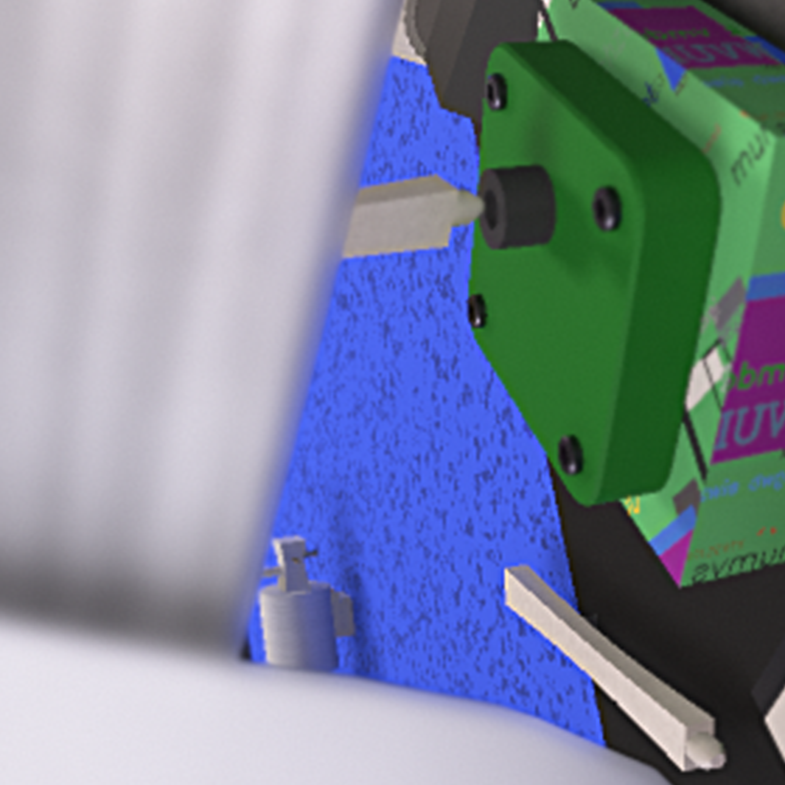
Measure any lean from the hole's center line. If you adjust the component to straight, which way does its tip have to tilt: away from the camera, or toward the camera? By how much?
Toward the camera, 18.5 degrees
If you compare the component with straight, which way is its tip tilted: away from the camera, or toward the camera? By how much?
Away from the camera, 18.5 degrees
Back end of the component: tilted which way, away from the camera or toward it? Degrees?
Toward the camera, 18.5°
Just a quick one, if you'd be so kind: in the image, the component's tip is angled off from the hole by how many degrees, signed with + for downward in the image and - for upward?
-2.5°
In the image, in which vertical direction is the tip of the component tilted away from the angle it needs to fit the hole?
Up
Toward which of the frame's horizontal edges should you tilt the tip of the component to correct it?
Toward the bottom edge
